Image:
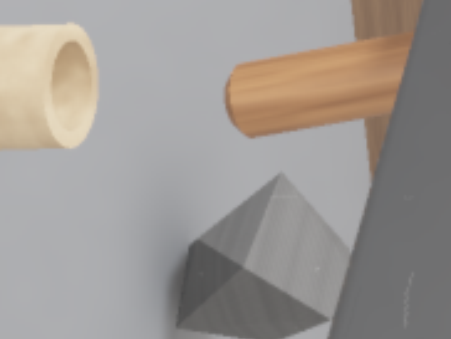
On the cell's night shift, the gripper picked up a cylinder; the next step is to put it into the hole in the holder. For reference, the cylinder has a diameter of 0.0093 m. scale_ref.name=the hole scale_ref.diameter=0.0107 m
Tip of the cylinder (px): (236, 102)
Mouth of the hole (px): (72, 85)
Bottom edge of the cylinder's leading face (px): (239, 128)
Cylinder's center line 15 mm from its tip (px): (353, 81)
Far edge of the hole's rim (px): (91, 85)
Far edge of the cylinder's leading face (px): (247, 101)
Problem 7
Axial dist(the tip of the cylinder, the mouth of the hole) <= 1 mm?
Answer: No
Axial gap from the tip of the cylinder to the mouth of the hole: 18.4 mm
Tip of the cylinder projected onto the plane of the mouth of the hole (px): (85, 107)
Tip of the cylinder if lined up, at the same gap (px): (226, 80)
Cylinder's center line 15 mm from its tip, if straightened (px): (359, 98)
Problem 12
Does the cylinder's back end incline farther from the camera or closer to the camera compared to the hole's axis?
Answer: Closer
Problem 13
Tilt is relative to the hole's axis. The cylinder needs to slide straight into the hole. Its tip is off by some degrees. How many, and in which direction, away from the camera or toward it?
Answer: 7.4 degrees, away from the camera.
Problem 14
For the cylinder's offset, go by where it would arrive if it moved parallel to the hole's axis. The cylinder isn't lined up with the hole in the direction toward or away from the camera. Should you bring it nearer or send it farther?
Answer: Nearer
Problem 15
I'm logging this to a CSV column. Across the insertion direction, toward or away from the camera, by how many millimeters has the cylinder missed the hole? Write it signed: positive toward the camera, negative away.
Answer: -3.8
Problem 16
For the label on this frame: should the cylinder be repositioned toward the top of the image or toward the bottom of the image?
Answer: Top
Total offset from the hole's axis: 4.6 mm
